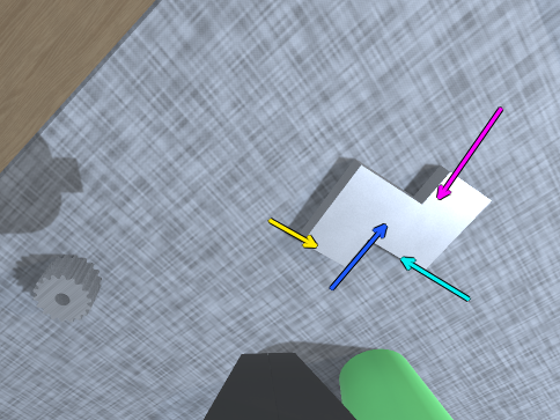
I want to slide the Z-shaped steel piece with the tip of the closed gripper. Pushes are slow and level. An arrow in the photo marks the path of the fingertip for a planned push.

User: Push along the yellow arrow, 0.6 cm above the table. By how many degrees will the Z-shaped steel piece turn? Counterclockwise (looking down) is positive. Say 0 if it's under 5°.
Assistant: 14
